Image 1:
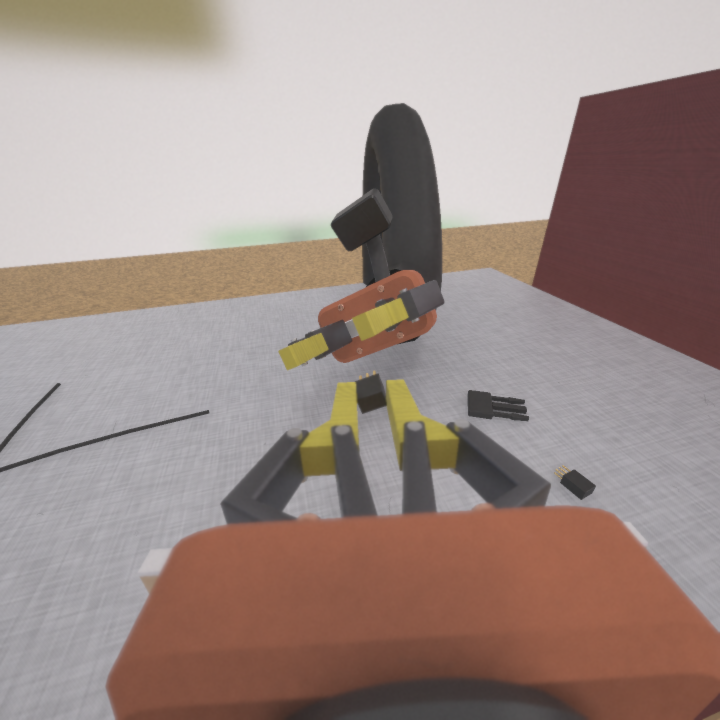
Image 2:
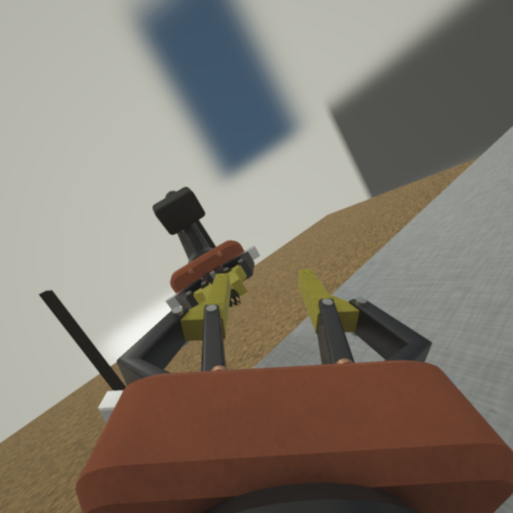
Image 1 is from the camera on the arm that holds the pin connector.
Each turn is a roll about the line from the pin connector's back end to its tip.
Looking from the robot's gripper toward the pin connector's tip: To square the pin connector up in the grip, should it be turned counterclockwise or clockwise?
clockwise
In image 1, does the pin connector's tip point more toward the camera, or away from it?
away
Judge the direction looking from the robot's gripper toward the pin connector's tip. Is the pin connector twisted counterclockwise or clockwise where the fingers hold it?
counterclockwise
